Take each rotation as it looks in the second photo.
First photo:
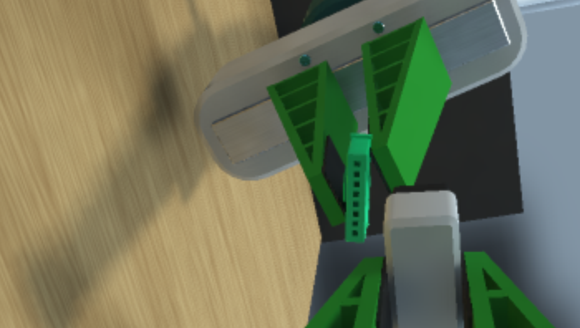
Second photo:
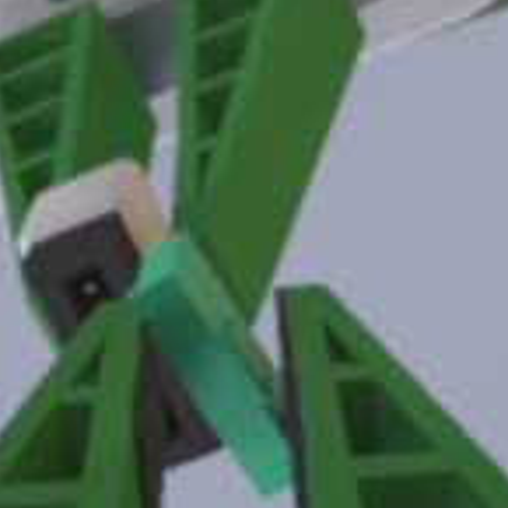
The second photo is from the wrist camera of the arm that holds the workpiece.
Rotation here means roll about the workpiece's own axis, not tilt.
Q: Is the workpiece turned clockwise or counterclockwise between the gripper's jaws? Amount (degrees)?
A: 27° counterclockwise

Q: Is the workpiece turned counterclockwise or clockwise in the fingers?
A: Counterclockwise
